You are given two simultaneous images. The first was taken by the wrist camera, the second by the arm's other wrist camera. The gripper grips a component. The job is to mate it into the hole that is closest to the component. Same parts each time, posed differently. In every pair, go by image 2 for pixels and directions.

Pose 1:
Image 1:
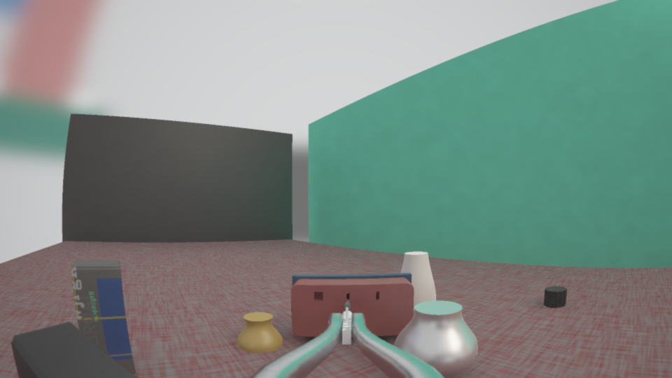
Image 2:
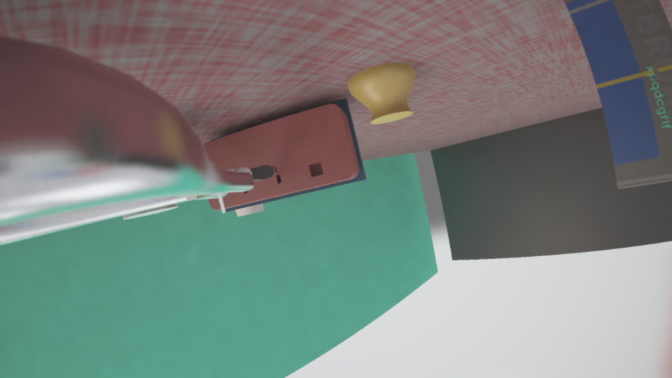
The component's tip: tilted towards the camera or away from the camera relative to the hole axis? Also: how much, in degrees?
Away, 1°

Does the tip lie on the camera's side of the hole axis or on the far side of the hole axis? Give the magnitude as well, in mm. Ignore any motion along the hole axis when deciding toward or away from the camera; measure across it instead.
Far side, 0.8 mm
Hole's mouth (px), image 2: (278, 179)
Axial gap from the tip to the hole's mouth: 2.8 mm

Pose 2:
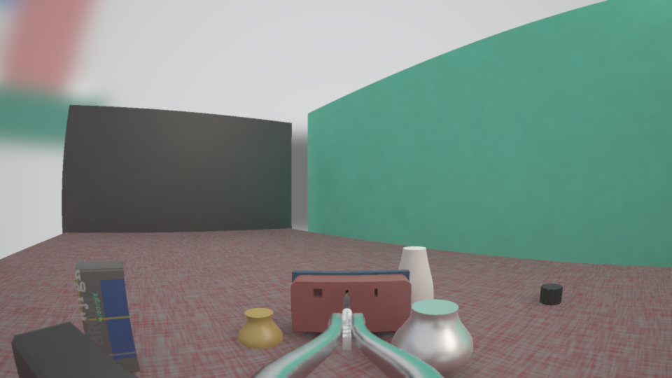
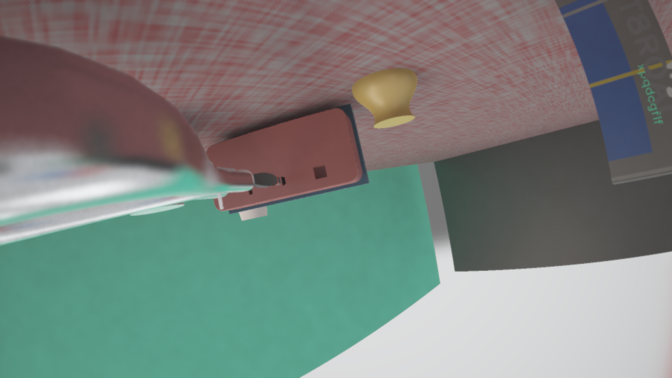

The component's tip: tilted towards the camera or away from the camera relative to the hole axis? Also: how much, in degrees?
0°

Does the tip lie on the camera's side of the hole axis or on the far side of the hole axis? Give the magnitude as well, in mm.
0.0 mm
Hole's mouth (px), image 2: (283, 180)
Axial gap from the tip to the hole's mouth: 6.9 mm

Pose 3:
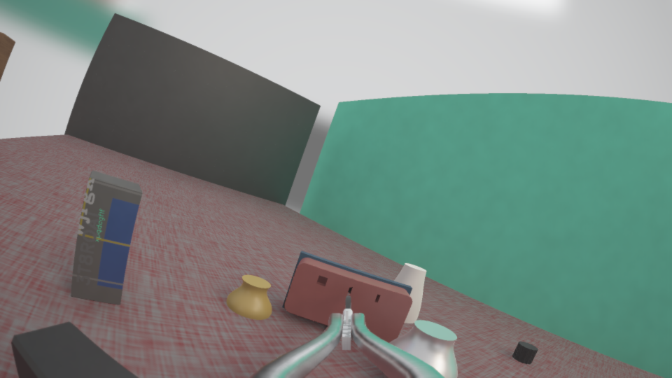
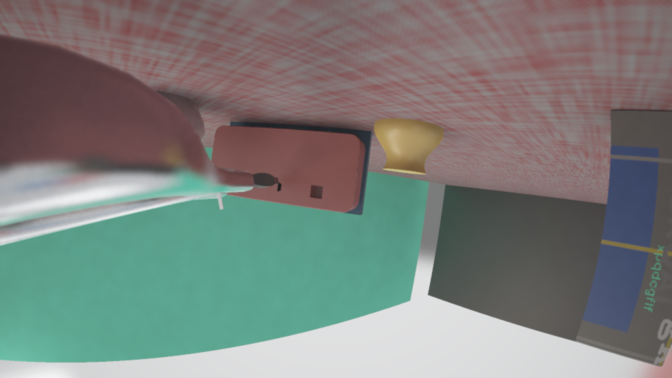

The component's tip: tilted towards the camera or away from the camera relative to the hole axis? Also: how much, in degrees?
Away, 3°

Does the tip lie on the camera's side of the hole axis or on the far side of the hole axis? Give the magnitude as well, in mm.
Camera's side, 0.4 mm
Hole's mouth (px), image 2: (279, 187)
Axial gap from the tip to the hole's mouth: 4.6 mm
